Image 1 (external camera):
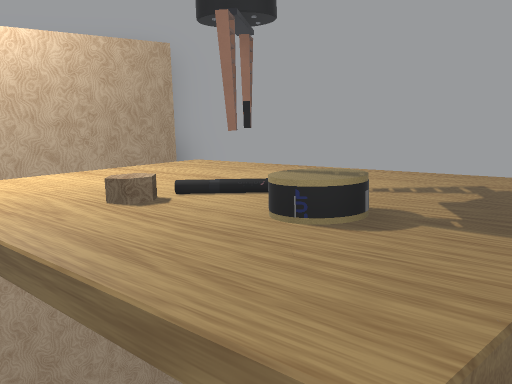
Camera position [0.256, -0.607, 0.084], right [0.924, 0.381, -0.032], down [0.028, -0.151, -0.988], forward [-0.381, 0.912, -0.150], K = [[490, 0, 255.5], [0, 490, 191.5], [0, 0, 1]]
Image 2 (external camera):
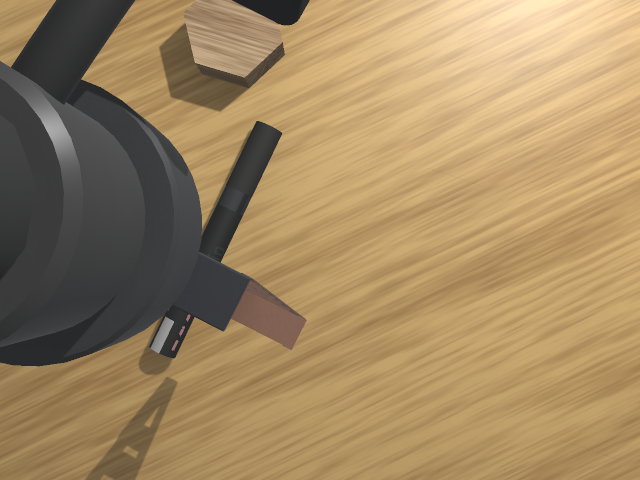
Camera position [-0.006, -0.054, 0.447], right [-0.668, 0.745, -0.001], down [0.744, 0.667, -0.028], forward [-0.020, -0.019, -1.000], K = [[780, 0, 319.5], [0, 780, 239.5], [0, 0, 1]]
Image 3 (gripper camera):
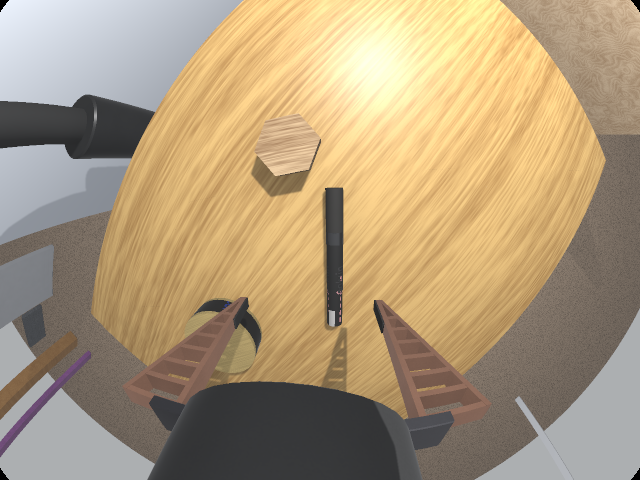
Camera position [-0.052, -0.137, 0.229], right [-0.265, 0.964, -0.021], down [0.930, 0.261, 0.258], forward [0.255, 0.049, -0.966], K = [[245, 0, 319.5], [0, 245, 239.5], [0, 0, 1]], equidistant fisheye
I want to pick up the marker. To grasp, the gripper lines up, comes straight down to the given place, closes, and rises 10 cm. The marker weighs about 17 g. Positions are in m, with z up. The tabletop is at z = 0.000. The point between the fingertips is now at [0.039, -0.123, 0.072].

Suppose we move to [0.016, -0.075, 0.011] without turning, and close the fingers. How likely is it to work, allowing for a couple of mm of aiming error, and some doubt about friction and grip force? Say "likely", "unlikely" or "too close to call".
too close to call

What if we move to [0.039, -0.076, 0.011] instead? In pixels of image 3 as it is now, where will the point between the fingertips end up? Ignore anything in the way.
[360, 284]

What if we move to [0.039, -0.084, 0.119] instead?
[370, 357]

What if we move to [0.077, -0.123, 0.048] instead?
[301, 325]

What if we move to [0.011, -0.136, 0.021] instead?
[307, 245]

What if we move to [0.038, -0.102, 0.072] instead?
[339, 310]

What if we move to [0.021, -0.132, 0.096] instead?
[300, 296]

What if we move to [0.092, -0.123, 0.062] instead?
[295, 348]

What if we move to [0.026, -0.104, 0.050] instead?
[339, 283]
